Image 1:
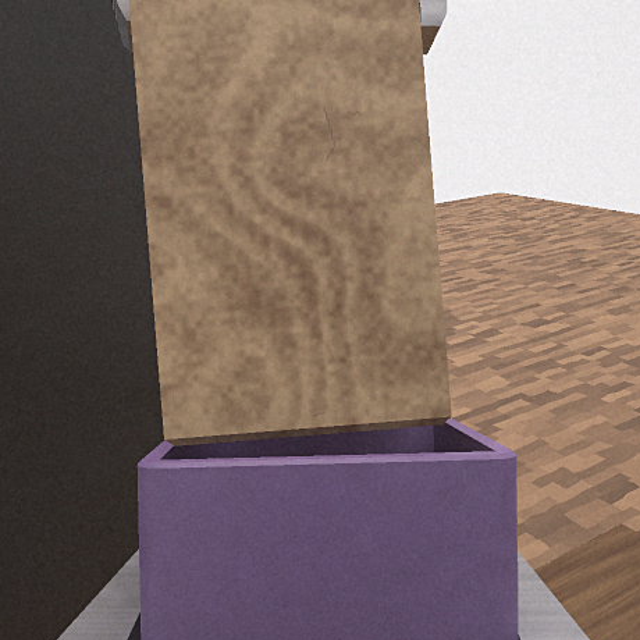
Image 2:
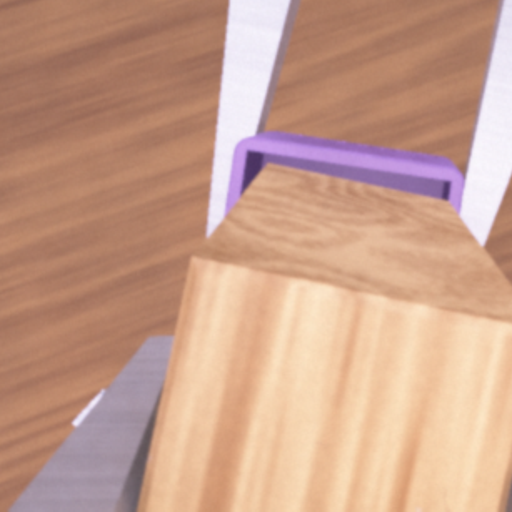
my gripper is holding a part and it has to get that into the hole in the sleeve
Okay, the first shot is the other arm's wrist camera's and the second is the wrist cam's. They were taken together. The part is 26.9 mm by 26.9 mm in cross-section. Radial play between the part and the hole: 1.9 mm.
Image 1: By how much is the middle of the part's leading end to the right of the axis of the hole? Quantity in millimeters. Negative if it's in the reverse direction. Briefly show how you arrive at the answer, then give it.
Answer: Leading end at (313, 422), hole at (323, 433)
Gap along the axis ≈ 1.2 mm
Pushed straight in, it lands at (314, 433)
Its miss has a component of 9.0 px to the left
Scale that way ≈ 9.01 px/mm
Offset = 9.0 / 9.01 = 1.0 mm
=> -1.0
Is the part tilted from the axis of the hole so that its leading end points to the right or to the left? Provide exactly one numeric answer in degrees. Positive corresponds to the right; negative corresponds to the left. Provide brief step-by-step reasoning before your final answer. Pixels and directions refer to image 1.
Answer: Leading end at (313, 422)
30 mm back along its center line: (292, 152)
If it were straight, that would be at (309, 150)
The difference has a component of 17.3 px to the left
At about 9.06 px/mm, that's 17.3 / 9.06 = 1.9 mm
Its rear end leans asin(1.9 / 30) = 4° that way, so its leading end points to the right
=> 4
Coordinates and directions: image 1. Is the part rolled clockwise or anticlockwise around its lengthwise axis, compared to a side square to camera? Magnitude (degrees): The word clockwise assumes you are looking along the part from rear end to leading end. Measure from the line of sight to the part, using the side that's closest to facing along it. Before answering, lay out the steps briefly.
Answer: Across its leading end, its midline runs from (199, 431) to (427, 413)
Square to the camera, that would run from (199, 432) to (426, 412)
So it's rolled about 2° clockwise
=> Clockwise, 2°
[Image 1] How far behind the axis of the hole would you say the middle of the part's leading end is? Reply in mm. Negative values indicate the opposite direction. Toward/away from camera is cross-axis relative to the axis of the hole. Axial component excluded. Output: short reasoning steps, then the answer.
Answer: Leading end at (313, 422), hole at (323, 433)
Gap along the axis ≈ 1.2 mm
Pushed straight in, it lands at (314, 433)
Its miss has a component of 0.1 px away from the viewer
Scale that way ≈ 1.19 px/mm
Offset = 0.1 / 1.19 = 0.1 mm
=> 0.1
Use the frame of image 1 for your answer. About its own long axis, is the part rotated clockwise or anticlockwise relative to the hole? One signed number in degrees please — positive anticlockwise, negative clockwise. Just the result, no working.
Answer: -4
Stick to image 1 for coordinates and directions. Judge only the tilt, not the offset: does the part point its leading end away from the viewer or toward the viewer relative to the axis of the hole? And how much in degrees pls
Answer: Toward, 1°
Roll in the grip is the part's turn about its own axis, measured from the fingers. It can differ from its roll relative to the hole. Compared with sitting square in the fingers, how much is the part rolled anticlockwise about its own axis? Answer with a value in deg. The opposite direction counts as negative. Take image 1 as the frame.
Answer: -12
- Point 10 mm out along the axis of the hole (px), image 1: (321, 343)
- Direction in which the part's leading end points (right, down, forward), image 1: [0.08, 1.00, 0.00]
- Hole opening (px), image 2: (333, 267)
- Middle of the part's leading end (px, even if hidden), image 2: (339, 270)
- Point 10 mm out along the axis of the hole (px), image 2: (327, 281)
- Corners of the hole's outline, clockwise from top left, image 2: (246, 149), (451, 181), (420, 386), (216, 353)
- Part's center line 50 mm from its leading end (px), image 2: (334, 394)
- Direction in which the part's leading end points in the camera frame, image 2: [-0.02, -0.03, 1.00]
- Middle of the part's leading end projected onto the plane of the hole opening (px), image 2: (340, 269)
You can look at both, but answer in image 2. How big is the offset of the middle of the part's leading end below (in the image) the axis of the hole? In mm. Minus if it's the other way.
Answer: 0.2
